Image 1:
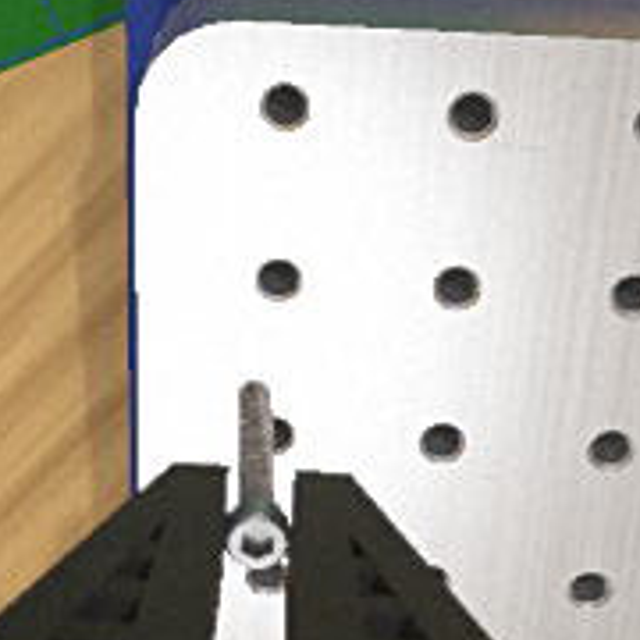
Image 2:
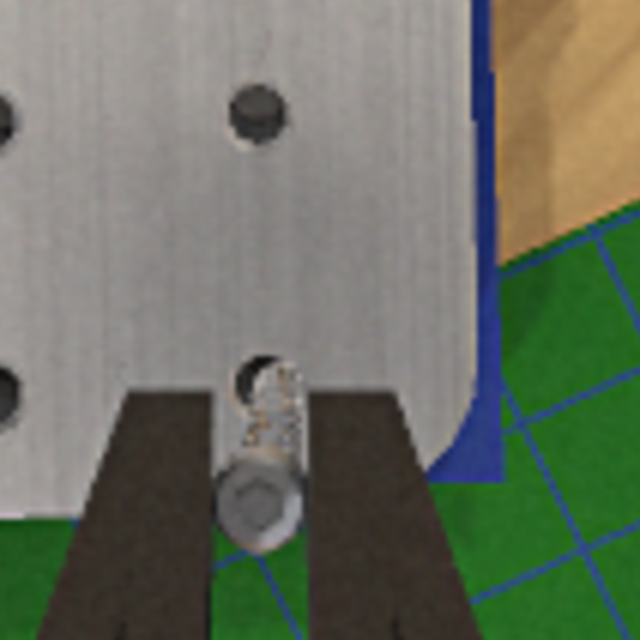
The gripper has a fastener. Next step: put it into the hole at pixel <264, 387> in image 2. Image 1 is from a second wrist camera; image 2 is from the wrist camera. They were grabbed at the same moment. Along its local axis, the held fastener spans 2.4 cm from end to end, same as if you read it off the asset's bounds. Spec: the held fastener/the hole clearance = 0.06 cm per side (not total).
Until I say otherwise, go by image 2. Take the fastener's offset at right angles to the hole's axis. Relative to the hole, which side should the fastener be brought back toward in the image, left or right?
Left

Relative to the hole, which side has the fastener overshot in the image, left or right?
Right

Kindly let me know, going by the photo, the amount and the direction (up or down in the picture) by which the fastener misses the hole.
Up, 9 mm

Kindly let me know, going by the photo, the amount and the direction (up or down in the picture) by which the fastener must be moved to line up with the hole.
Down, 9 mm

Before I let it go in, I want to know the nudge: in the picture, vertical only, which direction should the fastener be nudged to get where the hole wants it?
Down

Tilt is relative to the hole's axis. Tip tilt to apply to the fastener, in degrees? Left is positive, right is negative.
+3°

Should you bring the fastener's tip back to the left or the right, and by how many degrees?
The left, 3°
